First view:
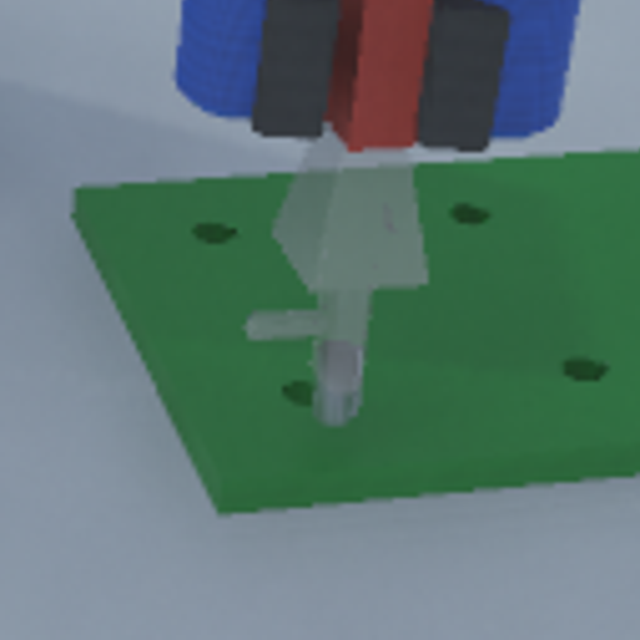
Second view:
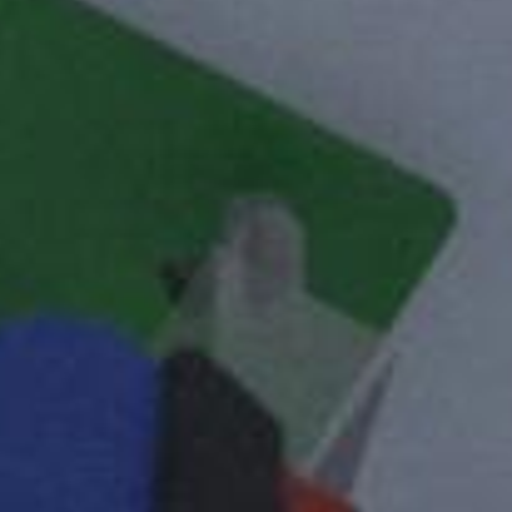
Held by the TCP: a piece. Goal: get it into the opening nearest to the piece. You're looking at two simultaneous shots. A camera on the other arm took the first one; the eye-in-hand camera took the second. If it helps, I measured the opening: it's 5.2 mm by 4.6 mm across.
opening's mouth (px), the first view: [305, 393]
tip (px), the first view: [331, 415]
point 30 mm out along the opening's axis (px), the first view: [338, 142]
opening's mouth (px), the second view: [199, 287]
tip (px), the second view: [261, 215]
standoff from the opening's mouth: 3.0 mm
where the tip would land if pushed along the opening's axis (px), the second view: [261, 195]
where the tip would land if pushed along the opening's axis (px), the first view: [328, 440]

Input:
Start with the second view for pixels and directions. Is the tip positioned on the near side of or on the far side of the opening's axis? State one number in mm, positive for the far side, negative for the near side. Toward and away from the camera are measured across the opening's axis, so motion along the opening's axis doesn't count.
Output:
-7.3

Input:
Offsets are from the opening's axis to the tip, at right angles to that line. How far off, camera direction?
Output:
7.3 mm too close to the camera.

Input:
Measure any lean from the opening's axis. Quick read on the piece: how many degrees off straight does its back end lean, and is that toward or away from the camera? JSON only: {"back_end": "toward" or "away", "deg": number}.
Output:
{"back_end": "away", "deg": 2.5}

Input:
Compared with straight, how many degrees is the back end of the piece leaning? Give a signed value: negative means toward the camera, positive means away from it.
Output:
+2.5°

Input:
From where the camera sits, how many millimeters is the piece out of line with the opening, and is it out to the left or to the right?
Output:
4.1 mm, to the right

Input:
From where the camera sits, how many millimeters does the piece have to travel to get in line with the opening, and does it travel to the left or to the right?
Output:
4.1 mm, to the left

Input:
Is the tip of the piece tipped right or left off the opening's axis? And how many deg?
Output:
right, 1.1°
